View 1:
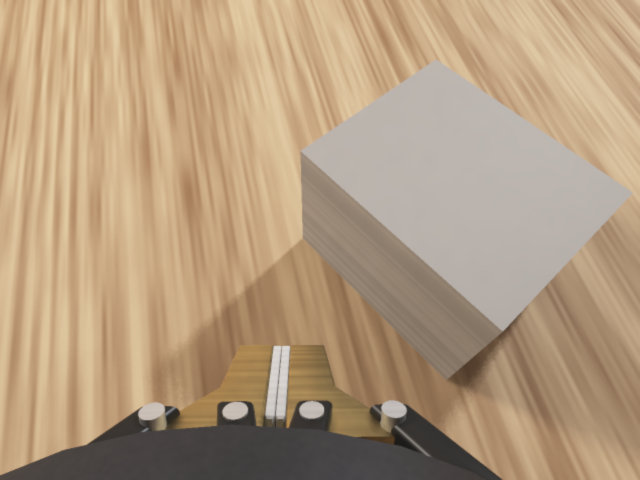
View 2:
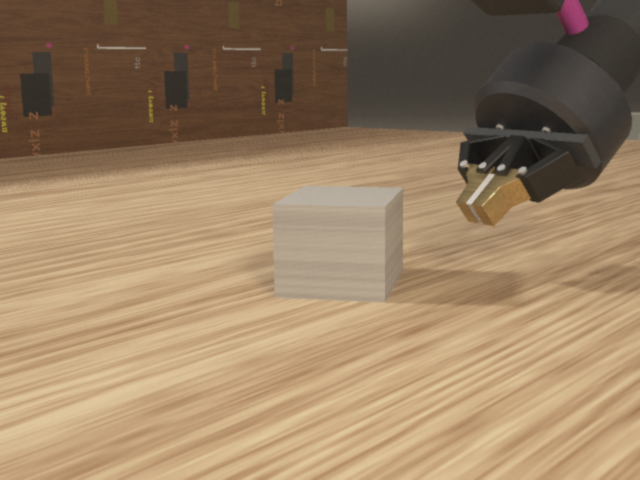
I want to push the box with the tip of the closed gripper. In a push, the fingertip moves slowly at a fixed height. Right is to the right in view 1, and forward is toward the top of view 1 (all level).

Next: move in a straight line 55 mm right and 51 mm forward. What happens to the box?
It slides, and turns counterclockwise by about 25° (seen from above).

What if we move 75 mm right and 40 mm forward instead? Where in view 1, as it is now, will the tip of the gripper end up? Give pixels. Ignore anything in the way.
(547, 233)

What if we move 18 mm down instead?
(286, 389)

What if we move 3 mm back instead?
(282, 386)
